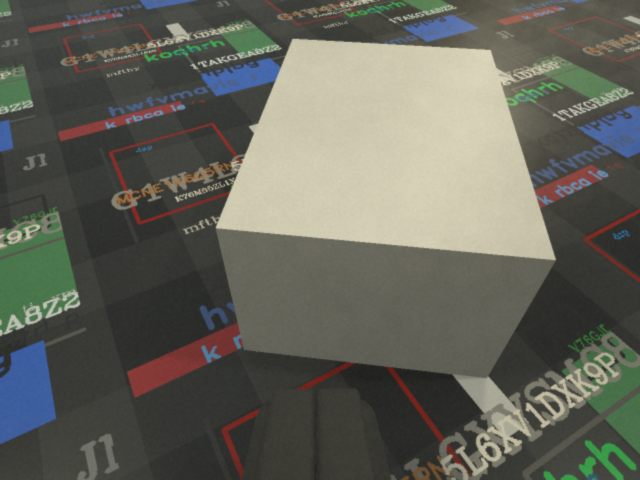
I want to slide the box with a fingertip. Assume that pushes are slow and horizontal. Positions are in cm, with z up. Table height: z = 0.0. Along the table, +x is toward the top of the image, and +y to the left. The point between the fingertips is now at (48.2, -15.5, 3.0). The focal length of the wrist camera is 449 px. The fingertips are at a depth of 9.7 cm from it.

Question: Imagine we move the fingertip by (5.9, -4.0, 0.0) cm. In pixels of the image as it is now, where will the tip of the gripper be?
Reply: (447, 243)

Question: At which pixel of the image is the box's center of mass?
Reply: (377, 187)

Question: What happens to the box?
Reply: It slides, and turns counterclockwise by about 20° (seen from above).

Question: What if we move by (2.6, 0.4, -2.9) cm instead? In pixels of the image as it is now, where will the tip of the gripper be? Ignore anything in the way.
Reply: (303, 388)

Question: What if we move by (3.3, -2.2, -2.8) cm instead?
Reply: (386, 366)
